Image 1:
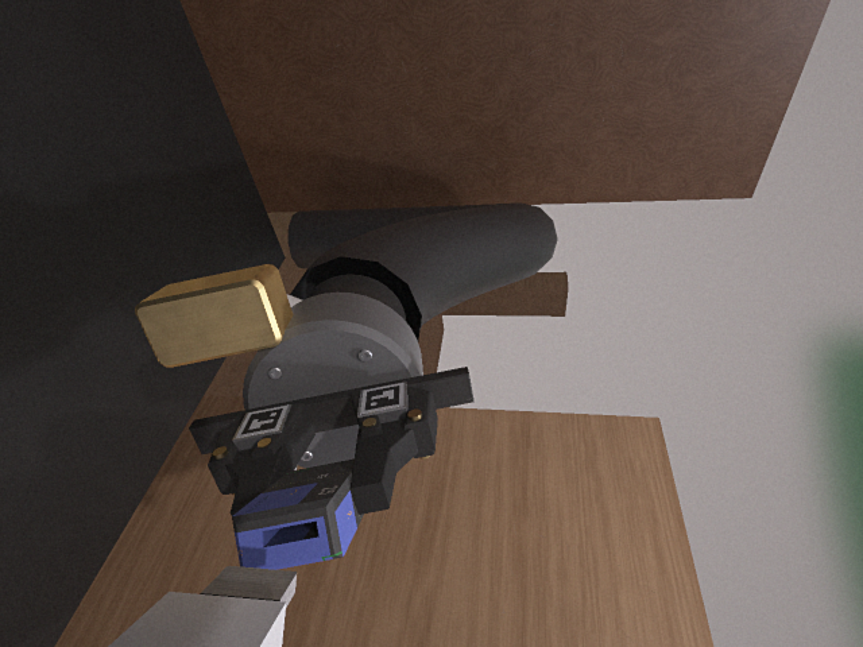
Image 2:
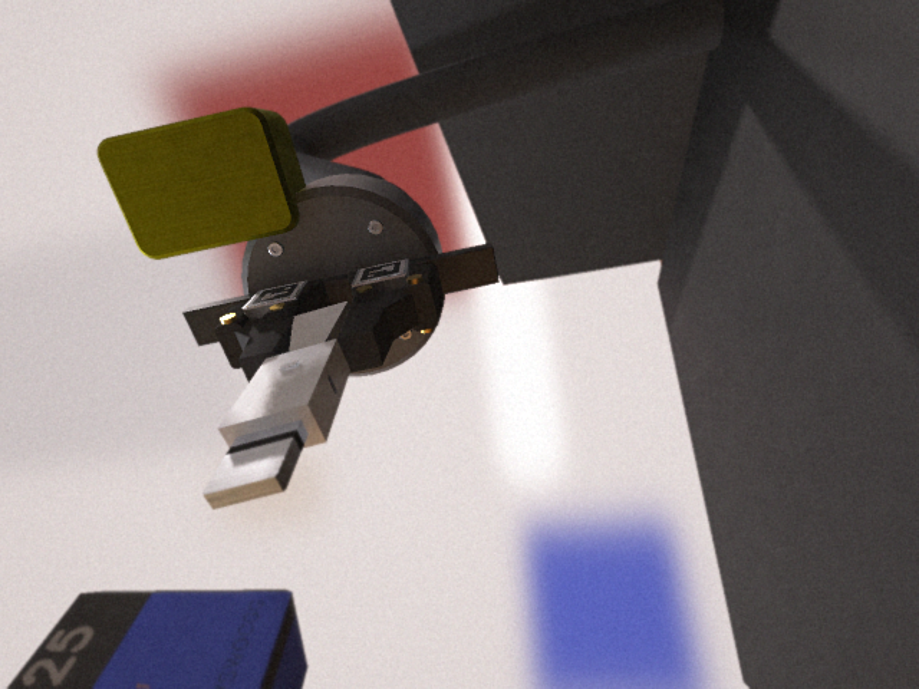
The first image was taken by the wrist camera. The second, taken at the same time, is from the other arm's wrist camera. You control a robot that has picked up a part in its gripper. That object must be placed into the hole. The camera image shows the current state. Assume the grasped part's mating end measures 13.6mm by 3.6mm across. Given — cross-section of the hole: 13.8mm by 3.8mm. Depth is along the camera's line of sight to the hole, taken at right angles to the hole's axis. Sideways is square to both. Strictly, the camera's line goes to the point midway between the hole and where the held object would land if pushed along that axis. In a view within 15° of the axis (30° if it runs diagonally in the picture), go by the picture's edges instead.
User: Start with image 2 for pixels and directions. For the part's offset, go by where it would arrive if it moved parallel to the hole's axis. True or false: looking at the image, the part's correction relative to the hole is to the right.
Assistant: True
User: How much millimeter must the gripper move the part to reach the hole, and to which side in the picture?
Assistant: 1.9 mm to the right
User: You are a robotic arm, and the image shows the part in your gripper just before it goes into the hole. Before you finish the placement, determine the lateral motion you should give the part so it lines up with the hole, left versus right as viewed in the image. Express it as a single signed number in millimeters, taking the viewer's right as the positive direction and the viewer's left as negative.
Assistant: +1.9 mm
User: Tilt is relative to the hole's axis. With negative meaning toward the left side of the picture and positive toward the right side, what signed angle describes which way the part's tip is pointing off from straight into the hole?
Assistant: +1.5°
